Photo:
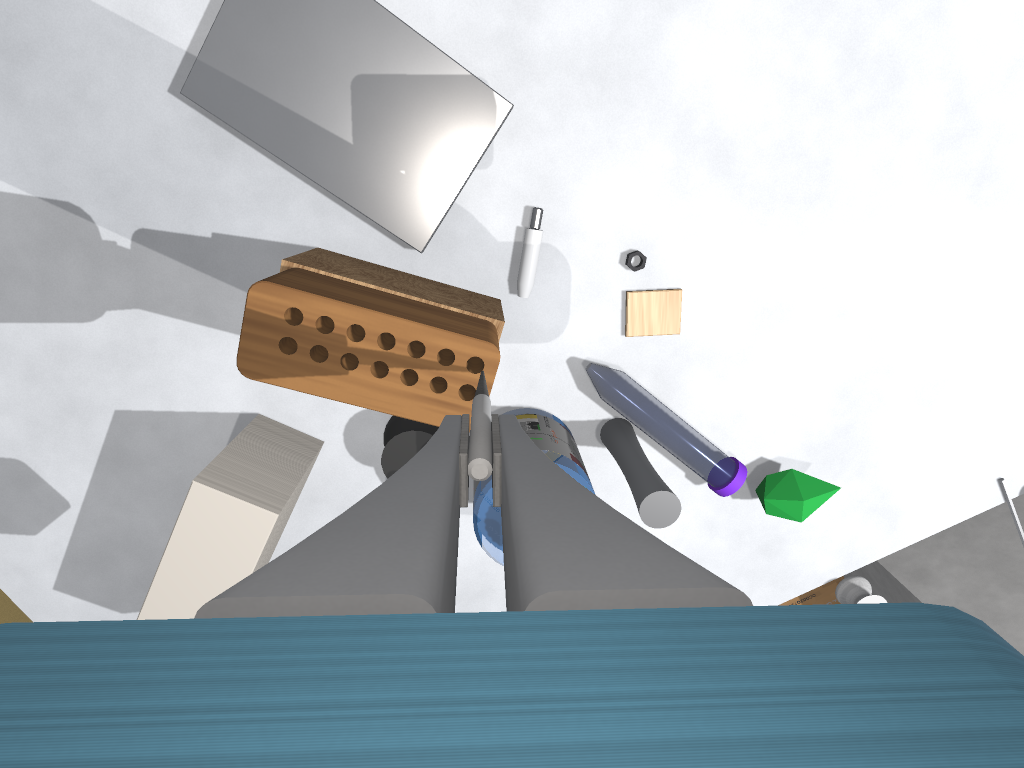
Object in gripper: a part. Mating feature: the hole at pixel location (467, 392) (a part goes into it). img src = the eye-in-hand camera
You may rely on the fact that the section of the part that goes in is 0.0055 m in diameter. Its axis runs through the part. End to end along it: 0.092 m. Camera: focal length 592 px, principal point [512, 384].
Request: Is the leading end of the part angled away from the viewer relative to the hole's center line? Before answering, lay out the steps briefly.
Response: If it were straight, the part would be seen about 17° from end-on
It's seen about 15° from end-on
Its rear end leans 17 - 15 = 2° toward the viewer, so its leading end points away from the viewer
So: Yes
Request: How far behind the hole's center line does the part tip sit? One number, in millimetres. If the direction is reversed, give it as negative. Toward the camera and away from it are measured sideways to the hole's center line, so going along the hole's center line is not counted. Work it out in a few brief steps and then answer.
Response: Leading end at [482, 371], hole at [467, 392]
Gap along the axis ≈ 0.2 mm
Pushed straight in, it lands at [482, 371]
Its miss has a component of 21.3 px toward the viewer
Scale that way ≈ 2.43 px/mm
Offset = 21.3 / 2.43 = 8.8 mm
So: -8.8
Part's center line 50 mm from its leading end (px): [481, 413]
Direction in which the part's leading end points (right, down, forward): [-0.04, -0.28, 0.96]
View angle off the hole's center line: 19°
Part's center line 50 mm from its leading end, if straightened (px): [483, 418]
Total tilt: 2°
